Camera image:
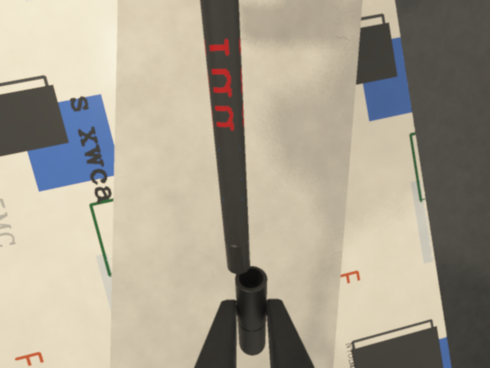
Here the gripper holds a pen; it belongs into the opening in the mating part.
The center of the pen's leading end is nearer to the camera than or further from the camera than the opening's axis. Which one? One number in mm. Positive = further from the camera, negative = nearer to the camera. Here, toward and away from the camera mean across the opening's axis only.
0.0
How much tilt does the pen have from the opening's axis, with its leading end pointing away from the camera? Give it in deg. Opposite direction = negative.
-1
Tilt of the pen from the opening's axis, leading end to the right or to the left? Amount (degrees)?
right, 1°
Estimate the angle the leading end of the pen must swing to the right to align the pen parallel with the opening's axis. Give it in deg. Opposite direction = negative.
-1
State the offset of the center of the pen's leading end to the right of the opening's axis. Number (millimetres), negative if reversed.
-4.4
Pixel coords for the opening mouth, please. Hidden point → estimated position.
[251, 277]
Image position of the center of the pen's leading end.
[238, 267]
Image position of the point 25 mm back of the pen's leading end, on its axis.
[234, 211]
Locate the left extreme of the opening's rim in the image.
[238, 278]
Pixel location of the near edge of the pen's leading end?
[238, 273]
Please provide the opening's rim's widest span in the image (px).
25 px
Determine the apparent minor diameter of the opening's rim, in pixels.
20 px
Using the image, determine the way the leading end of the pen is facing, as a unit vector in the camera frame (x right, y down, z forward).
[0.04, 0.88, 0.48]
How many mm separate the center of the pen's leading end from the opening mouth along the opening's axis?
6.0 mm
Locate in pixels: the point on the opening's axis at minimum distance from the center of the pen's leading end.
[250, 266]
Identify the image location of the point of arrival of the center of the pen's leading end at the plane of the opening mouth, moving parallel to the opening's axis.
[239, 278]
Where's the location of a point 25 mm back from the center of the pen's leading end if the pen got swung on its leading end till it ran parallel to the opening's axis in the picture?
[236, 212]
